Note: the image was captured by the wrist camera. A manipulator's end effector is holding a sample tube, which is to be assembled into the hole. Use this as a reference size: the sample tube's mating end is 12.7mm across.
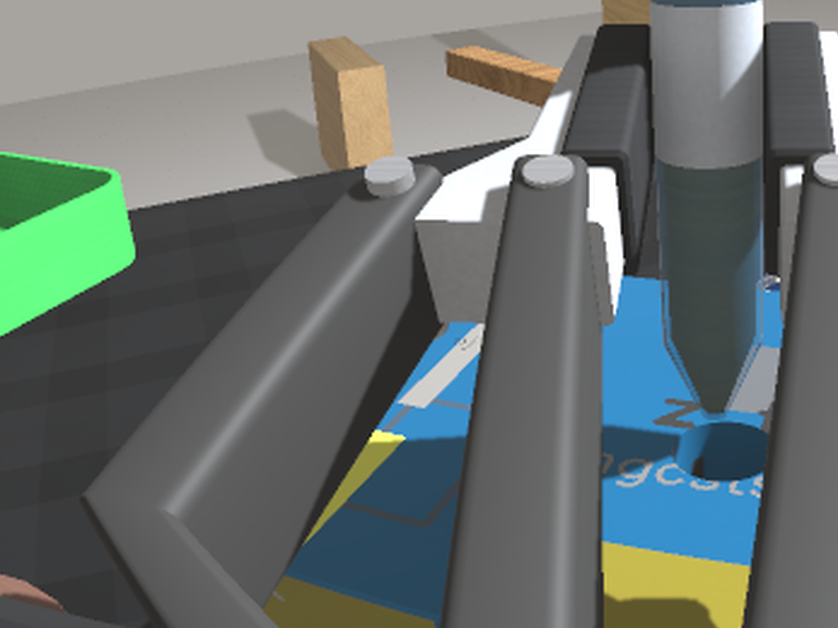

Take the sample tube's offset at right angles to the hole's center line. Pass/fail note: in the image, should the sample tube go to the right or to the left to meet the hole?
To the right
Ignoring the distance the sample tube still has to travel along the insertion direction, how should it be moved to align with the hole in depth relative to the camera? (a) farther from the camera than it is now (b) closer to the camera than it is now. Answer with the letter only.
b
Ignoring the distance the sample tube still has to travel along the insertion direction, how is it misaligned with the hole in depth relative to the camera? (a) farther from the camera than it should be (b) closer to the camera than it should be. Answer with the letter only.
a
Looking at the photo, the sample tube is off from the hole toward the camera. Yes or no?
No
